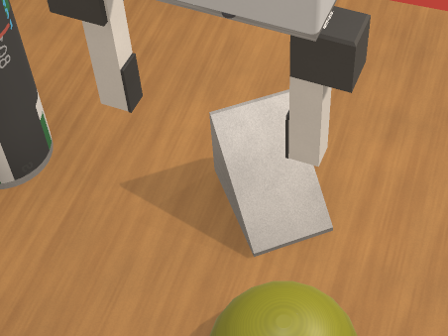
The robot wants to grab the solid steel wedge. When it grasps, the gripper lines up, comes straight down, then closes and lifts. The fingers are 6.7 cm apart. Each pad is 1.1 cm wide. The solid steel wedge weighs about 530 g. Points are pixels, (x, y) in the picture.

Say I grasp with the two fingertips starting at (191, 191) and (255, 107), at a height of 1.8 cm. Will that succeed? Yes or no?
No
